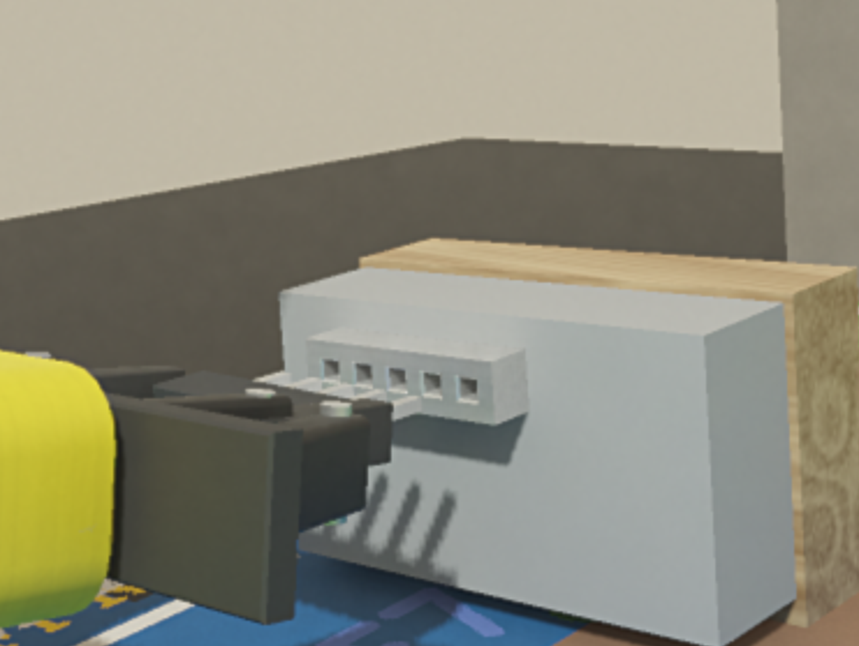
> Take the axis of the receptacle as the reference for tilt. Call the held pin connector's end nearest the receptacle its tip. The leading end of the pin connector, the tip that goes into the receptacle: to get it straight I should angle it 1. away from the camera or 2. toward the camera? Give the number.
1
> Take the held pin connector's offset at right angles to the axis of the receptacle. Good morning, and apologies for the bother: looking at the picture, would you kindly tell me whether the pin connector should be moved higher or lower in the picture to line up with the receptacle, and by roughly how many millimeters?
Lower, by 1.0 mm
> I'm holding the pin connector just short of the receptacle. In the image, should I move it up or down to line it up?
down
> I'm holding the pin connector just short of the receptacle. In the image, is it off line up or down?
up
